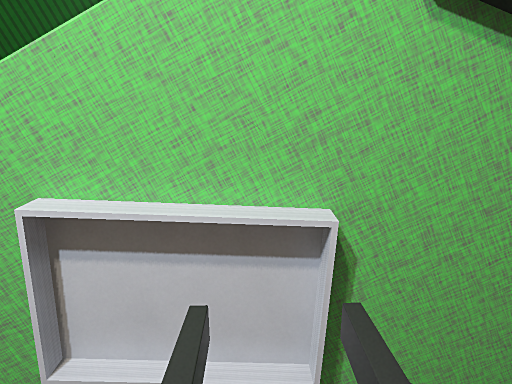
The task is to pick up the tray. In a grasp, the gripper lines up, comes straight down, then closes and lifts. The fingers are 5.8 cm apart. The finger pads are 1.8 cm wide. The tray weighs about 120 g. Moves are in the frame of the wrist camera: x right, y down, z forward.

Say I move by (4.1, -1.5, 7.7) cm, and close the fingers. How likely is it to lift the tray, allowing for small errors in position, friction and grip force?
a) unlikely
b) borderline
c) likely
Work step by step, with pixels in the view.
Open fingertips: (286, 256) and (372, 254)
Their height above the table: 1.4 cm
Way in: clear.
The fingers overlap it by 1.0 cm from their tips.
Width at the pads: 0.4 cm
Once gripped, the pads press on it head-on.
Weight: about 120 g
Center of mass: (185, 293), 10.3 cm horizontally from the middle of where it's gripped
The pads can hold that.
Answer: c
